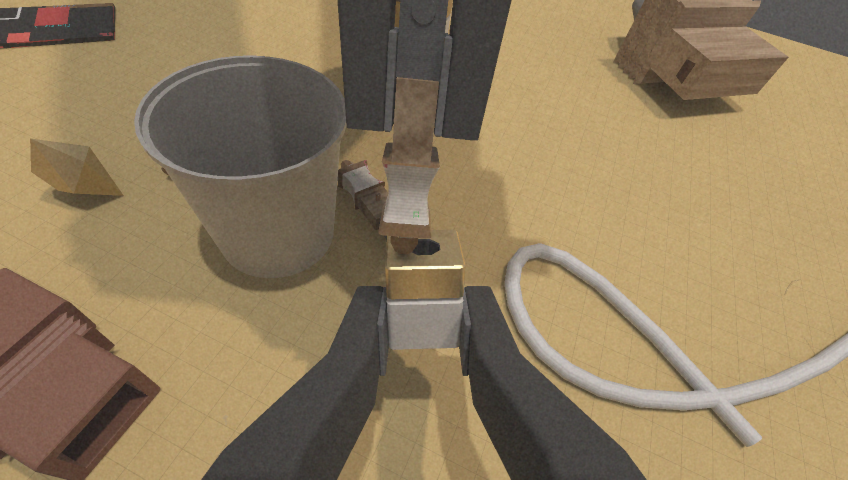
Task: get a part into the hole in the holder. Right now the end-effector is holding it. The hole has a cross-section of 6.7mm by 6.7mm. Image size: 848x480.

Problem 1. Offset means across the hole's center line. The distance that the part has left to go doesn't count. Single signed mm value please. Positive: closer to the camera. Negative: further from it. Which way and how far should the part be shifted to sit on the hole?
-1.8
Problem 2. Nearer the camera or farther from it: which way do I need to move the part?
Farther from it.
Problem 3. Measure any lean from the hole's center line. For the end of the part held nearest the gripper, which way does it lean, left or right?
right
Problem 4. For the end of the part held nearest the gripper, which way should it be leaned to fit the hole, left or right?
left
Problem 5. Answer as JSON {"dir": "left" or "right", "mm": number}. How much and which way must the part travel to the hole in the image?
{"dir": "right", "mm": 4.5}
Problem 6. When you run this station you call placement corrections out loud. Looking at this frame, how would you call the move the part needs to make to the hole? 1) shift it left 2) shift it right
2
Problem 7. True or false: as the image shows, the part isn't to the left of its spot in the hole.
False
